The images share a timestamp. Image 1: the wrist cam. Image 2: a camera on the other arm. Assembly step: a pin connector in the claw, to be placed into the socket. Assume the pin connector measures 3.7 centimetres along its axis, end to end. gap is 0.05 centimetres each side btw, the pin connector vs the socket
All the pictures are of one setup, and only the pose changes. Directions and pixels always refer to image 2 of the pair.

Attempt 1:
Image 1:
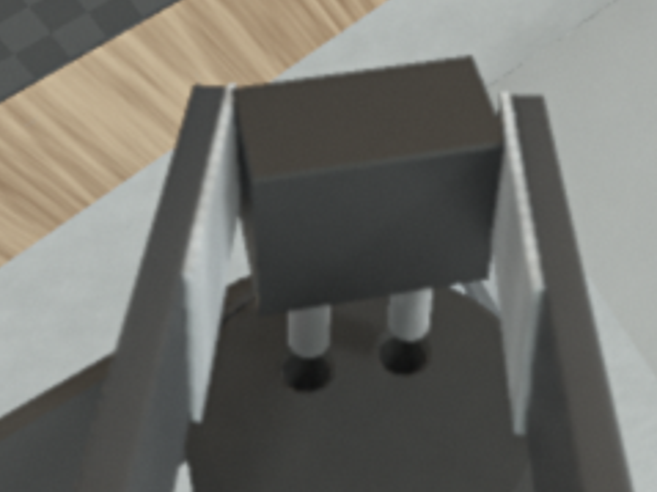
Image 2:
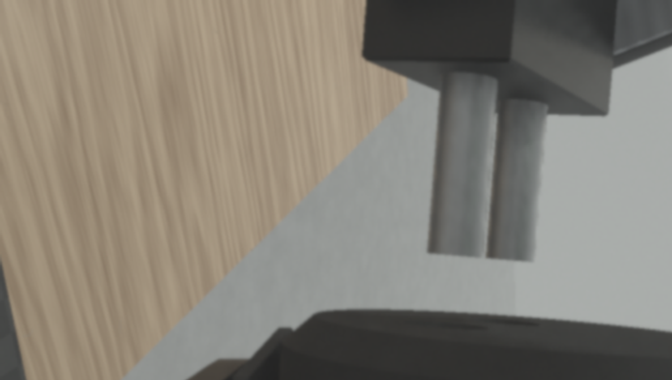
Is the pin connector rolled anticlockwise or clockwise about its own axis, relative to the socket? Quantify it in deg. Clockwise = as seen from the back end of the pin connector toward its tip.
0°

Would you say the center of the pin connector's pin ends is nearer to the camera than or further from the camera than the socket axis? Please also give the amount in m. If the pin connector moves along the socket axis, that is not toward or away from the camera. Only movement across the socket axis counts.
Further, 0.0003 m

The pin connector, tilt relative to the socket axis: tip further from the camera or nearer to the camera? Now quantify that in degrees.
0°

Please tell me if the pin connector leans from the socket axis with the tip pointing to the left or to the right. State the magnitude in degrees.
0°

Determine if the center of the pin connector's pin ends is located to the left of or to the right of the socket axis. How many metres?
Right, 0.0002 m

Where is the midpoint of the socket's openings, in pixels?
(476, 323)

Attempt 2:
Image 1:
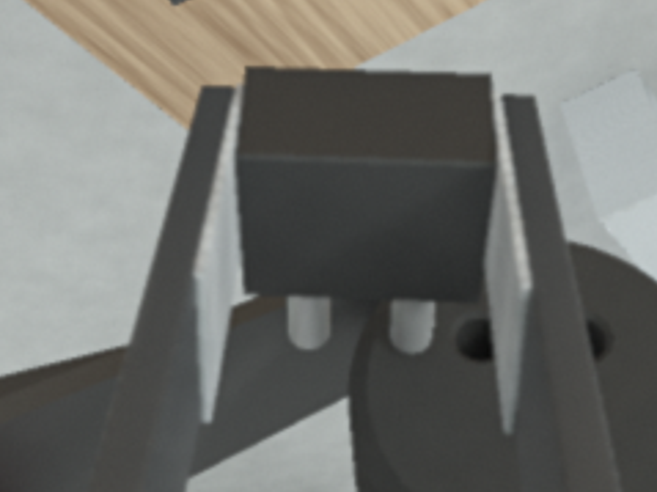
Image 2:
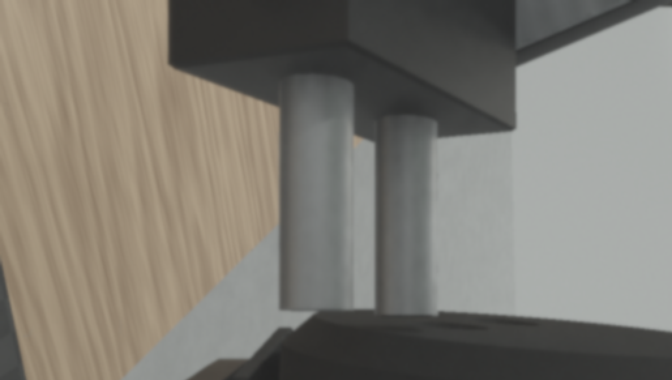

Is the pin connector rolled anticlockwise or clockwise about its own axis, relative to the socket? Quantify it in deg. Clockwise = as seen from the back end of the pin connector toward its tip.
0°

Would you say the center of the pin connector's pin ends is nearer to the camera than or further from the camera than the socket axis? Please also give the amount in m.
Nearer, 0.0181 m

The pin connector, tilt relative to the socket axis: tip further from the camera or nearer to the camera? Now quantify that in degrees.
Nearer, 6°

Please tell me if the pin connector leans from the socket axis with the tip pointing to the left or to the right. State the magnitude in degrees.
Right, 5°

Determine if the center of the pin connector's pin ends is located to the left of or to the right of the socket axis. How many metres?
Left, 0.0088 m

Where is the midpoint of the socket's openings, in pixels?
(476, 323)
